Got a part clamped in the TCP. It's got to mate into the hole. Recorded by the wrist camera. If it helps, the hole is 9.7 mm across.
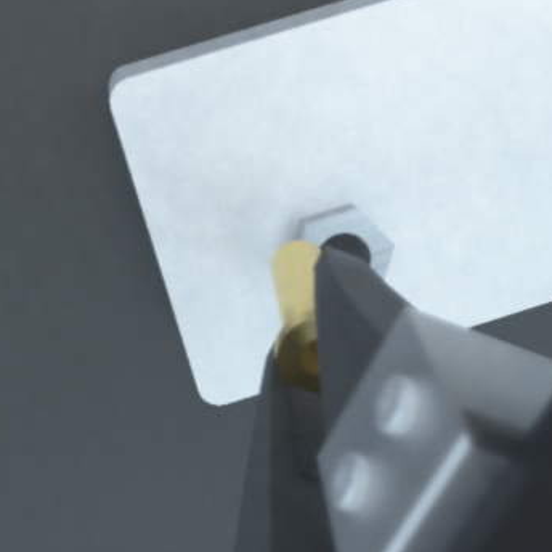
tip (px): (298, 265)
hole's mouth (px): (343, 260)
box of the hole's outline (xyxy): [315, 232, 371, 287]
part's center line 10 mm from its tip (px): (306, 297)
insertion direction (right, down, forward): [-0.10, -0.19, 0.98]
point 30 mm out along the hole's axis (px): (406, 326)
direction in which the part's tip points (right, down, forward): [0.00, -0.37, 0.93]
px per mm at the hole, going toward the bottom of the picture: 5.7
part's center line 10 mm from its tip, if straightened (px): (313, 285)
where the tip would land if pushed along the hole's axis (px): (288, 252)

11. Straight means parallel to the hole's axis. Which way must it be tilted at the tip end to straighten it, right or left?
left

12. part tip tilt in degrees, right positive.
6

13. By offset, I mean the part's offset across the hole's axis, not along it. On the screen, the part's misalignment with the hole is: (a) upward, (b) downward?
(a) upward

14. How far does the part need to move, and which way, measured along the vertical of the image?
1.7 mm toward the bottom

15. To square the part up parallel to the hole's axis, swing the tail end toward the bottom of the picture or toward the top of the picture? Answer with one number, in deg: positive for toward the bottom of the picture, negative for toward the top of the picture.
-11

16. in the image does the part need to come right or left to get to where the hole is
right
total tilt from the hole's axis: 12 degrees
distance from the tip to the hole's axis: 9.7 mm
